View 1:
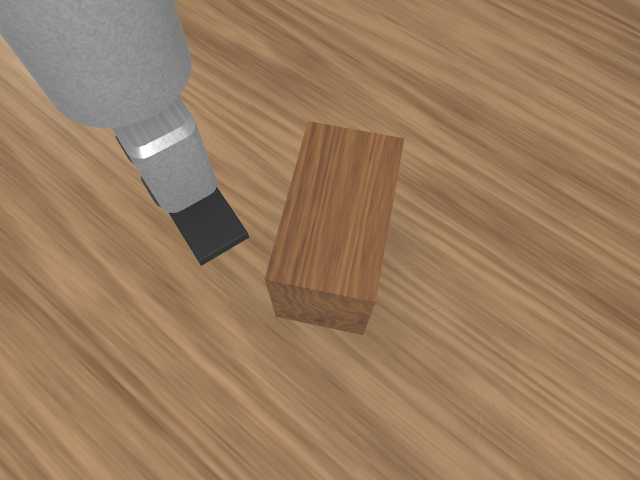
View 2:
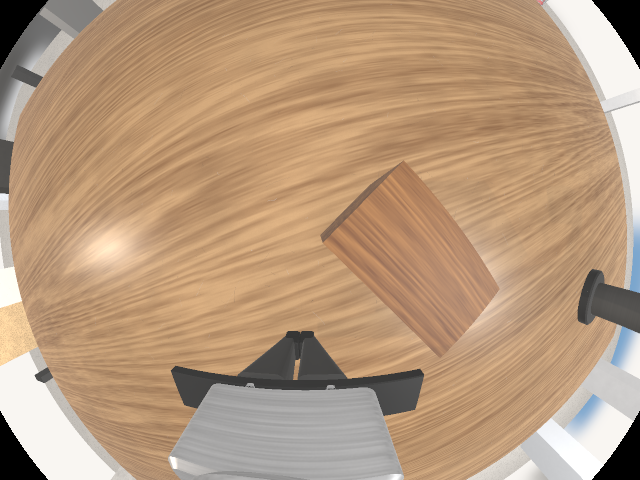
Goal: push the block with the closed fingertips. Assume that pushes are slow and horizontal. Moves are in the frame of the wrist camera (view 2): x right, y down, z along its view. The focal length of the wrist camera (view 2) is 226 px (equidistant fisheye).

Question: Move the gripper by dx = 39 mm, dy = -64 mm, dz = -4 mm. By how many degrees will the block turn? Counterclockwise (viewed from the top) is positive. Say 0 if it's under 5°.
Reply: -33
